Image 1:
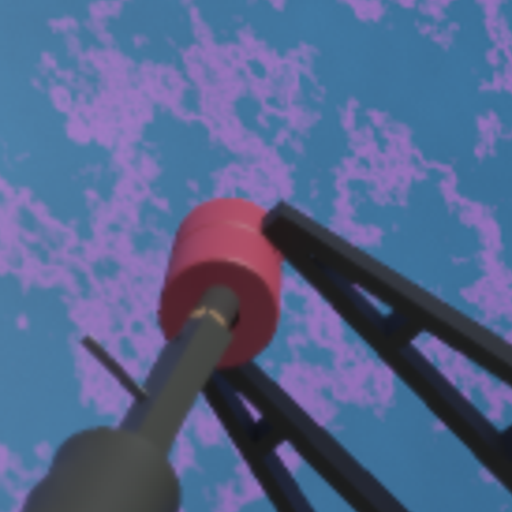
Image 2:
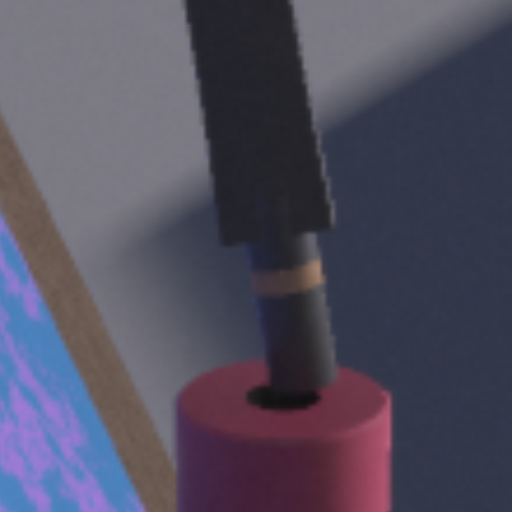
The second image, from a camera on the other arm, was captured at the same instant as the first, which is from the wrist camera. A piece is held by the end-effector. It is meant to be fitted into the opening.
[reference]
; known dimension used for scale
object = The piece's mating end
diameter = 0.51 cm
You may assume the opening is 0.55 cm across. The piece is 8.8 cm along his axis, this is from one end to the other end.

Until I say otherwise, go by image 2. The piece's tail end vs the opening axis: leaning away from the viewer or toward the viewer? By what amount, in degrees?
Away, 5°
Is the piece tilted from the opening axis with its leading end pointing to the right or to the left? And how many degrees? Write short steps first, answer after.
Leading end at [304, 383]
20 mm back along its center line: [258, 111]
If it were straight, that would be at [308, 112]
The difference has a component of 50.5 px to the left
At about 14.47 px/mm, that's 50.5 / 14.47 = 3.5 mm
Its tail end leans asin(3.5 / 20) = 10° that way, so its leading end points to the right
So: Right, 10°
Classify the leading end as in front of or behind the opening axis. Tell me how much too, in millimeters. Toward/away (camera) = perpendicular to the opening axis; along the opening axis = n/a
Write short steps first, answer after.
Image 2: leading end at [304, 383], opening at [283, 396]
Image 1: leading end at [220, 302], opening at [218, 314]
Let g be the gap along the axis, d the offset away from image 2's camera, and s the offset to the right in image 2
s ≈ 1.5 mm
In image 2 it looks 1.0 mm out along the axis: 0.92 g + 0.38 d = 1.0
In image 1 it looks 0.1 mm across the axis (right is positive): -0.78 d + 0.63 s = 0.1
Solving: g = 0.6 mm, d = 1.1 mm
So: Behind, 1.1 mm
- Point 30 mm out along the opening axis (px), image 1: [202, 414]
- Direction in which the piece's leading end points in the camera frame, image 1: [0.35, -0.53, 0.78]
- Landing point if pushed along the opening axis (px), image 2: [304, 391]
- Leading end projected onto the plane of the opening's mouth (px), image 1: [220, 300]
